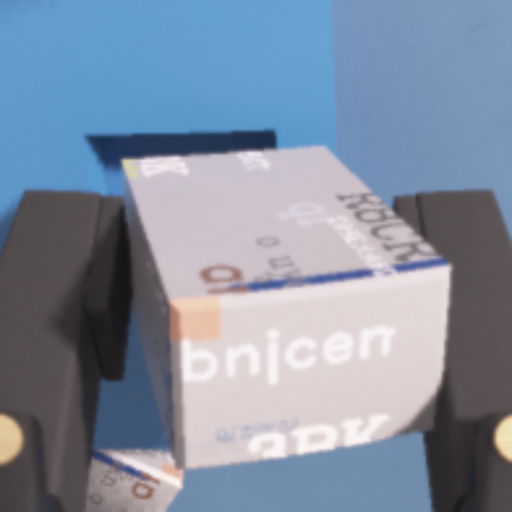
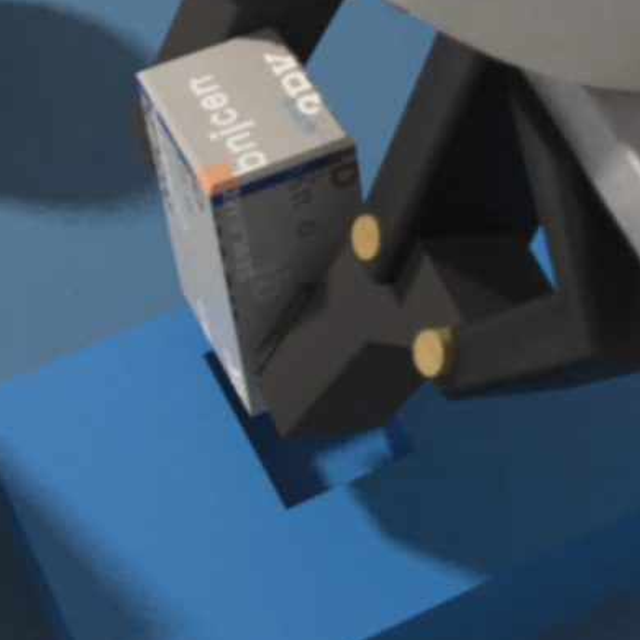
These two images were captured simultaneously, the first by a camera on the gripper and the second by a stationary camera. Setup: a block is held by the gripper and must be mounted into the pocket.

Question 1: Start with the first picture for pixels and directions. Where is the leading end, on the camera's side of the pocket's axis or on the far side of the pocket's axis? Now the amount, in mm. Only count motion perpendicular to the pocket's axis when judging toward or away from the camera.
camera's side, 1.7 mm
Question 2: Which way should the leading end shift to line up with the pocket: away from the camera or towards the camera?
away
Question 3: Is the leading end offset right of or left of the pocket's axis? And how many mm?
right, 5.4 mm
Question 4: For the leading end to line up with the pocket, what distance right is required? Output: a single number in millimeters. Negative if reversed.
-5.4
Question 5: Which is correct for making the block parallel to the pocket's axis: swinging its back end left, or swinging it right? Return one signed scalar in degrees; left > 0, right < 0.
14
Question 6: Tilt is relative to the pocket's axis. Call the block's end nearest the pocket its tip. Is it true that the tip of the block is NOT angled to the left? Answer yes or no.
no
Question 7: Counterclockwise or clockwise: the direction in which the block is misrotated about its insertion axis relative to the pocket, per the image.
clockwise
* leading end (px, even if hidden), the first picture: [224, 219]
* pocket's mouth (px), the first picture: [183, 198]
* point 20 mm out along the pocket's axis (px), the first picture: [168, 264]
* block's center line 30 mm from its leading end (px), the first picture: [294, 341]
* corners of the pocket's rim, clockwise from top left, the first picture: [83, 134], [276, 129], [281, 257], [95, 261]
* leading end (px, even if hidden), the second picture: [281, 331]
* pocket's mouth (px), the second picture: [308, 401]
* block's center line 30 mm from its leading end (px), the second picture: [249, 146]
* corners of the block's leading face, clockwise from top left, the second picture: [190, 296], [305, 253], [377, 366], [256, 414]
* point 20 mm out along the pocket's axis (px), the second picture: [305, 316]
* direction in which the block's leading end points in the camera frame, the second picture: [0.09, 0.75, 0.65]
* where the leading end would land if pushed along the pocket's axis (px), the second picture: [283, 368]
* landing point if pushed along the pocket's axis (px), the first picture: [226, 192]
